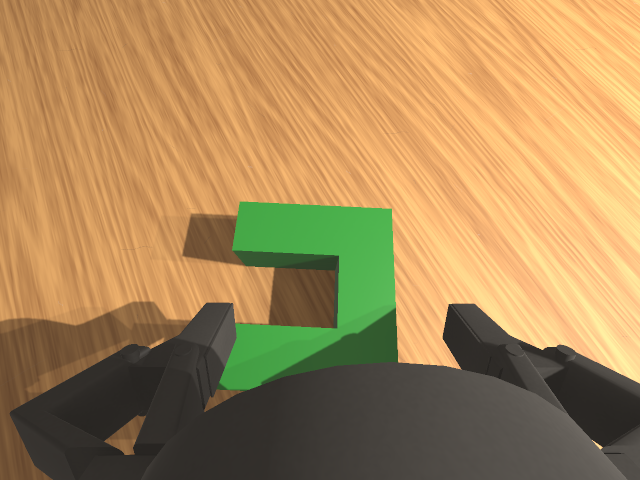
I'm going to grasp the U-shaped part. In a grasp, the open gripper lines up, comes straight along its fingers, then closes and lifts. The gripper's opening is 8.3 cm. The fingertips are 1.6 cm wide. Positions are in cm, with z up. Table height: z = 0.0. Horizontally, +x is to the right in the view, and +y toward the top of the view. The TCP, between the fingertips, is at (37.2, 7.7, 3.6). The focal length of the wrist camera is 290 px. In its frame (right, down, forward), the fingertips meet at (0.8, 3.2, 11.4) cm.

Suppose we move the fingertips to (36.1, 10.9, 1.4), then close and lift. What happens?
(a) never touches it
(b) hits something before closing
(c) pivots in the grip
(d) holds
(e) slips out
d

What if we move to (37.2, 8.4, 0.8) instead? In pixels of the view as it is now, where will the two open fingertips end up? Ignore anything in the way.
(251, 308) and (419, 309)

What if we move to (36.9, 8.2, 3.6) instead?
(229, 306) and (436, 307)

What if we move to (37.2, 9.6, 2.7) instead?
(244, 276) and (429, 277)

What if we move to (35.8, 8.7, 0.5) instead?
(224, 305) and (389, 305)

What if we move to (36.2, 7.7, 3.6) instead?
(210, 320) and (420, 321)

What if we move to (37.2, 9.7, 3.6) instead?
(240, 269) and (438, 270)
